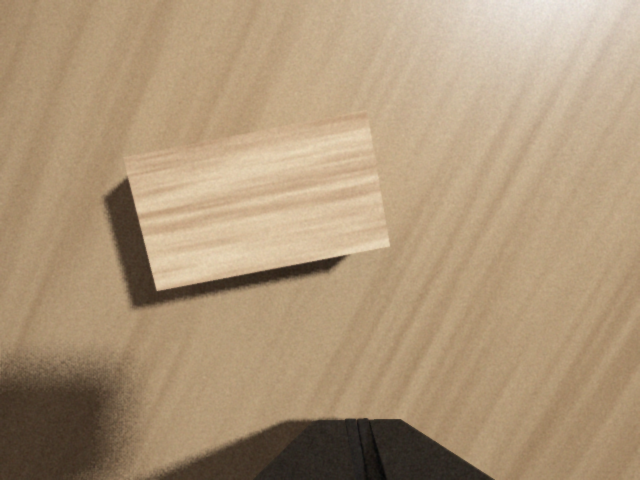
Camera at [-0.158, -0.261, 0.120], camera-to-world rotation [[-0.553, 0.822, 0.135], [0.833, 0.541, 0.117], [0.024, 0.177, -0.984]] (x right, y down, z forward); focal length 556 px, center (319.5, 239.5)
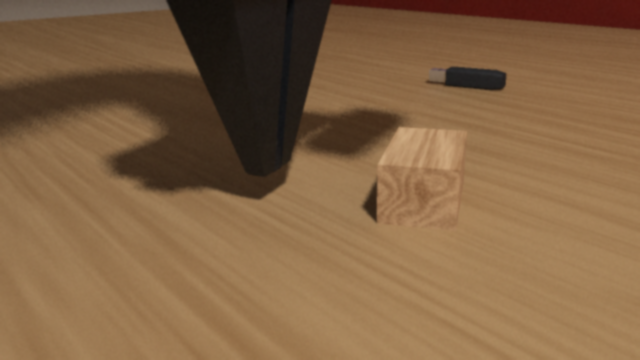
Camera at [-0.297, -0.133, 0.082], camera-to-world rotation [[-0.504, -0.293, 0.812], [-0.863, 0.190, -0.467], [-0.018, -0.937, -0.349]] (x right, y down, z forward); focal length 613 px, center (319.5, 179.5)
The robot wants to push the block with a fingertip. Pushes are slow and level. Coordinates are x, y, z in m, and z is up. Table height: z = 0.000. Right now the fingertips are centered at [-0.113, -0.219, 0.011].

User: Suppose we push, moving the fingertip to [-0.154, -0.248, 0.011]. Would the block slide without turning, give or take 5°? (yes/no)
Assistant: no

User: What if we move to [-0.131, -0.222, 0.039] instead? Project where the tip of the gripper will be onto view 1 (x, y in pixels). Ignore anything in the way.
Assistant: [416, 421]

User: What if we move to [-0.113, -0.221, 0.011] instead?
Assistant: [347, 427]

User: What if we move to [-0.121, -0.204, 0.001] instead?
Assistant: [423, 413]

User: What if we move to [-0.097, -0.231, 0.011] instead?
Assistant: [269, 458]
